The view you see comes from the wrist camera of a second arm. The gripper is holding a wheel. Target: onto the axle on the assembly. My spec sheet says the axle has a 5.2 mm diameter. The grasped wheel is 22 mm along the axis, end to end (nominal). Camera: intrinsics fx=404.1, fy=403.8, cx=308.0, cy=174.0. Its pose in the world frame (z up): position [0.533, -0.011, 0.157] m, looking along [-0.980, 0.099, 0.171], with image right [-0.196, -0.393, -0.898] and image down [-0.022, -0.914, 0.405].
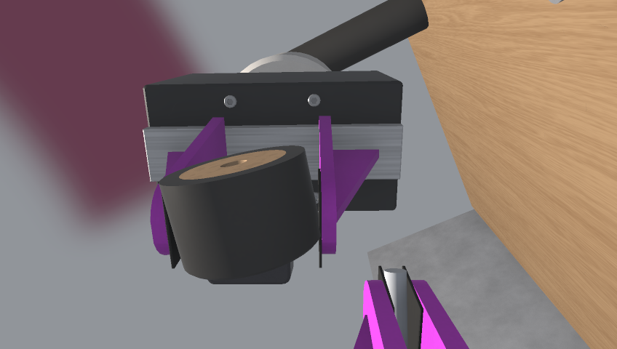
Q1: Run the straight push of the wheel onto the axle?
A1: No. Swing the wheel's tail end 10 degrees right and 14 degrees away from the camera, pivoting on its leading end. Move the wheel 3.5 cm right and 0.4 cm towards the camera. Then slide it straight on.
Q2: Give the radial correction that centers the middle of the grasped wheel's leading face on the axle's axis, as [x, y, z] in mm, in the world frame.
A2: [-1.6, -13.6, -32.0]
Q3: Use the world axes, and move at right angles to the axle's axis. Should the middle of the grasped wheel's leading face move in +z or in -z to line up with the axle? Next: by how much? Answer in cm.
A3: 3.2 cm -z
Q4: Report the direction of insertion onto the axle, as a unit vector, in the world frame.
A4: [0.00, -0.92, 0.39]
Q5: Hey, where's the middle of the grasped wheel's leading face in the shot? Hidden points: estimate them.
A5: (254, 246)
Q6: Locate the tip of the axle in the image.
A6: (395, 270)
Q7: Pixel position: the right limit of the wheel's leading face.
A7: (322, 234)
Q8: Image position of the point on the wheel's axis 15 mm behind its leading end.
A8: (240, 190)
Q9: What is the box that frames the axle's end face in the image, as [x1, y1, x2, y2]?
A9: [384, 268, 406, 272]
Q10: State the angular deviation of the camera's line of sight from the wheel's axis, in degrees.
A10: 70
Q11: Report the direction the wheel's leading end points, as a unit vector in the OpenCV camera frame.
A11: [0.20, 0.96, 0.21]
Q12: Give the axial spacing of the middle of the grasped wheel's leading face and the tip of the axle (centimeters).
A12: 0.5
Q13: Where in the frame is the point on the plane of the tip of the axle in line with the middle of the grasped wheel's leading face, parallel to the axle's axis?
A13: (254, 267)
